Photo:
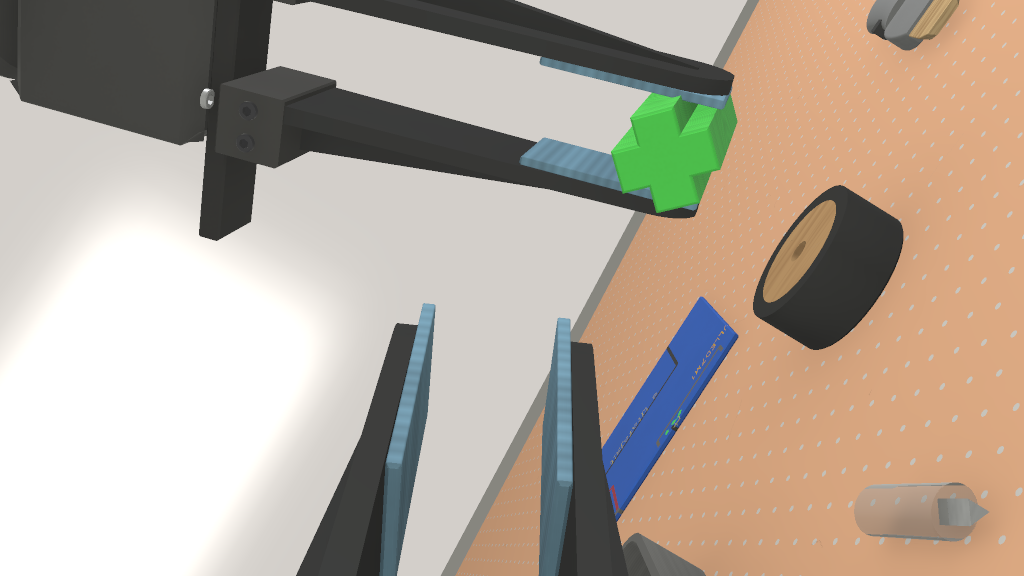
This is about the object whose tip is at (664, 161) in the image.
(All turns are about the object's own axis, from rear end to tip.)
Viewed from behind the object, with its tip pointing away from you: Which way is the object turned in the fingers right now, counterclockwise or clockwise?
clockwise

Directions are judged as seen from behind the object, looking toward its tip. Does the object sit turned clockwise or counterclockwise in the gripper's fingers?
clockwise

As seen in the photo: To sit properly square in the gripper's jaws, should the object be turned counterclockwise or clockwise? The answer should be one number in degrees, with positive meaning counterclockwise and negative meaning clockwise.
-29.2
